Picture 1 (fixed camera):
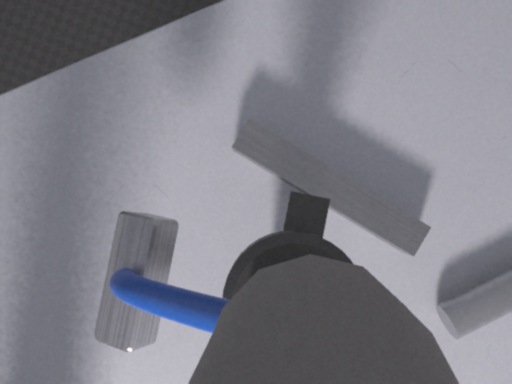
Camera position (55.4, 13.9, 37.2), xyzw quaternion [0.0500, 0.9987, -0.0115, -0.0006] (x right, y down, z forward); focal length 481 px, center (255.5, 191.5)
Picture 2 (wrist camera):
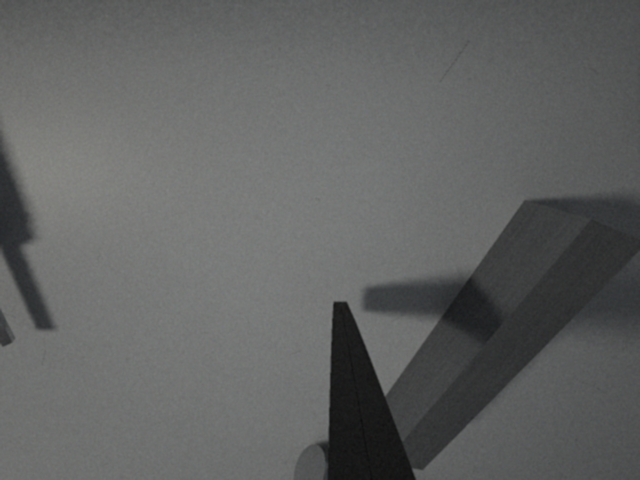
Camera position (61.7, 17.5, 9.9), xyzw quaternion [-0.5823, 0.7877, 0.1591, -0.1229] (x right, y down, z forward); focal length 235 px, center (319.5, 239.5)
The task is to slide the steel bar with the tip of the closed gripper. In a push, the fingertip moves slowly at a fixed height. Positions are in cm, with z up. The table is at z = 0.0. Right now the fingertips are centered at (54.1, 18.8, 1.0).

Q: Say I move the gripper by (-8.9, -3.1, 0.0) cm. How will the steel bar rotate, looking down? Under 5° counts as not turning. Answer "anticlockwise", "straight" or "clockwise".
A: anticlockwise
